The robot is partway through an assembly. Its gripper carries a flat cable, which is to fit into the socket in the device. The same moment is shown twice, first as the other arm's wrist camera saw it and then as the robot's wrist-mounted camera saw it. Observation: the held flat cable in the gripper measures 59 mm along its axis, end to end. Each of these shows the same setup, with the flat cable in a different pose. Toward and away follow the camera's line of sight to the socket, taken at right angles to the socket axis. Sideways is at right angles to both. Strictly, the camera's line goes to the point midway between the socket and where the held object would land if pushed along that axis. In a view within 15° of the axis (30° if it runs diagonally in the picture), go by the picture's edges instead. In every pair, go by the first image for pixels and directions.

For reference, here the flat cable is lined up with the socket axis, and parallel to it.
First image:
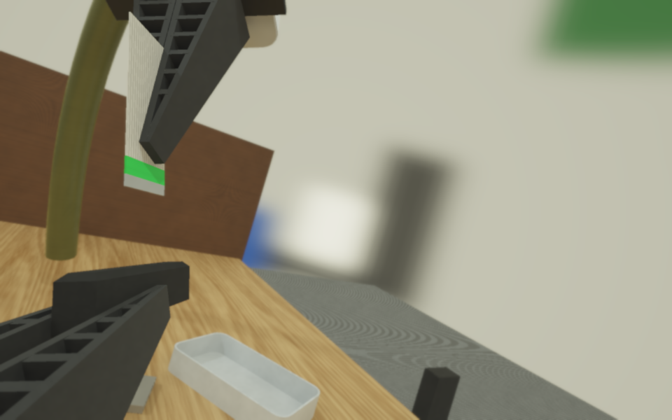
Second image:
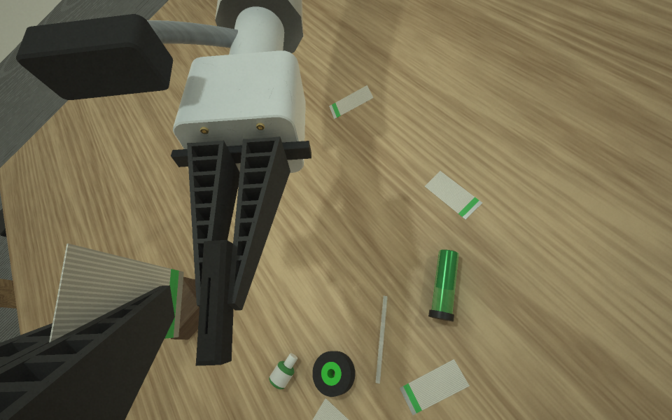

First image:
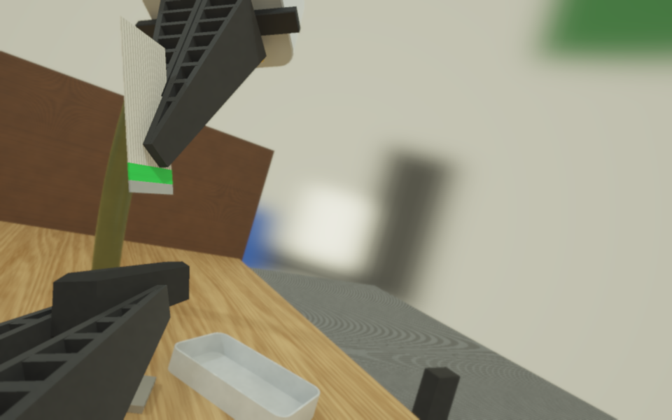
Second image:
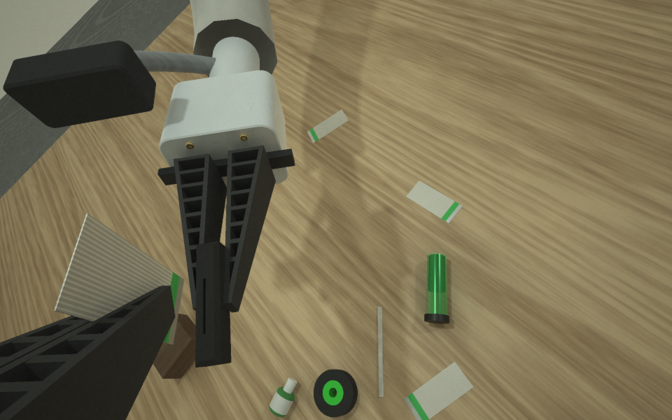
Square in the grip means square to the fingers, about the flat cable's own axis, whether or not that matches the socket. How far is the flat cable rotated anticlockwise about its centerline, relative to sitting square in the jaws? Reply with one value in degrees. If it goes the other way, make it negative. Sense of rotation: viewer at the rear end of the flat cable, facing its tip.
0
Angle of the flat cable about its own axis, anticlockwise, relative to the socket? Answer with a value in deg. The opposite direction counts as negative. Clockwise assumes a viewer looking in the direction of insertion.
-6
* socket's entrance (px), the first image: (144, 265)
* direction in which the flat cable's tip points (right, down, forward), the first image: [0.05, 1.00, 0.01]

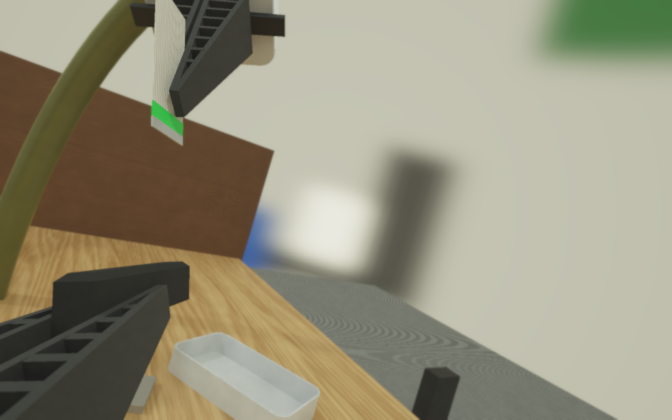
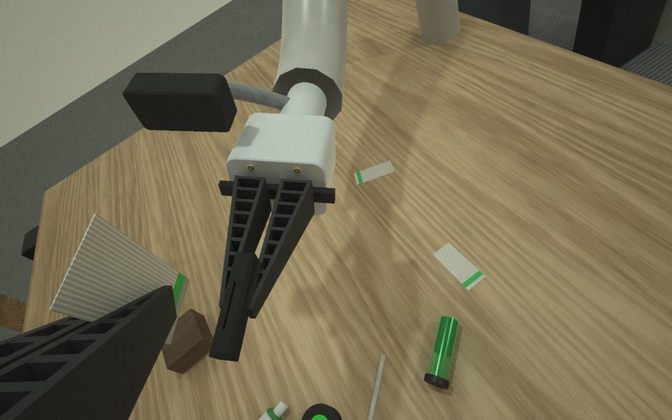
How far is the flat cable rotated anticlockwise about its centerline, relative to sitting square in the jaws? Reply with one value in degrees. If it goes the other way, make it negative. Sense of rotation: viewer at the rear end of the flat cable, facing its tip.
-8
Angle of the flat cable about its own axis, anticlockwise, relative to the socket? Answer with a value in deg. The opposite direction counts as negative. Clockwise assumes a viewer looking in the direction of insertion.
0
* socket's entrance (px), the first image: (144, 265)
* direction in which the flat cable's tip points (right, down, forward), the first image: [0.03, 0.99, -0.11]
